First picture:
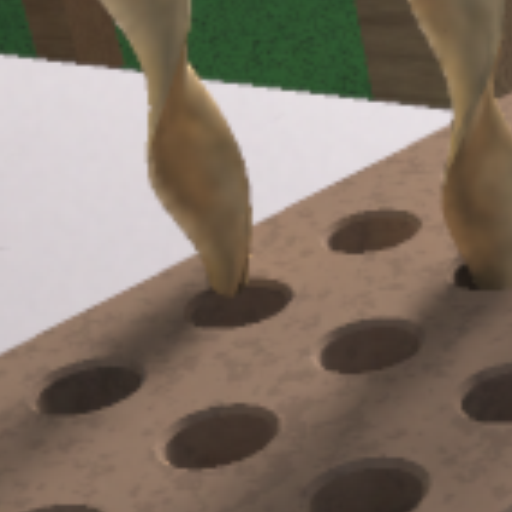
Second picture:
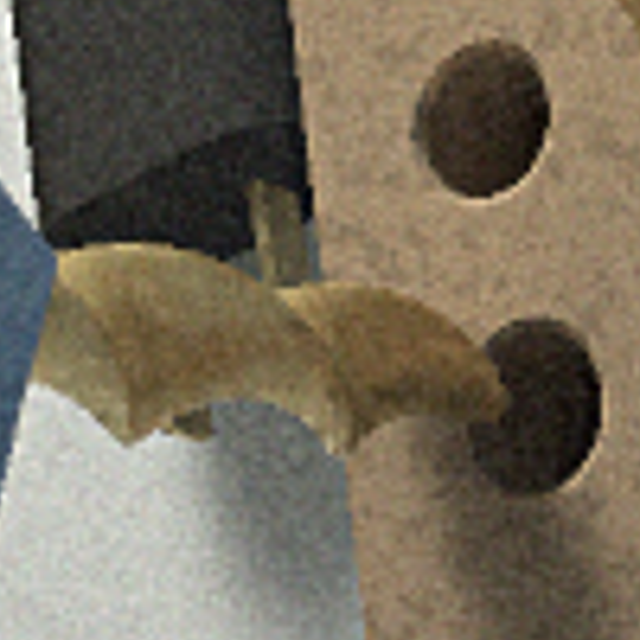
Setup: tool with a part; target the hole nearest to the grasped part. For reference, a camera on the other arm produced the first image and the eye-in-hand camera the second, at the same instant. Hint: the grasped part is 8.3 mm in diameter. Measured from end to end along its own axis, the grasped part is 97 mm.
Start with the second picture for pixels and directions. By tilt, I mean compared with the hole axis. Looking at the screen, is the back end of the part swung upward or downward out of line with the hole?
downward
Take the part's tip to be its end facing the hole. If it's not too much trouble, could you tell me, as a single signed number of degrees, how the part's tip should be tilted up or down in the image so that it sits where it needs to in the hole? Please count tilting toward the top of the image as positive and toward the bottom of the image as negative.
-3.6°
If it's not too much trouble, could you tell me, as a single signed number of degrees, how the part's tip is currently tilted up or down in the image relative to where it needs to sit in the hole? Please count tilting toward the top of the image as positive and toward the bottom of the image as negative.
+3.6°
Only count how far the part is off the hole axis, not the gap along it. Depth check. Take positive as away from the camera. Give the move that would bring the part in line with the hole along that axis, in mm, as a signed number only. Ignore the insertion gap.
-5.4
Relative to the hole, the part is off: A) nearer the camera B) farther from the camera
B
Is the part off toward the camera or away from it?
away
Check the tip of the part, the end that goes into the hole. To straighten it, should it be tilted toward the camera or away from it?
Toward the camera
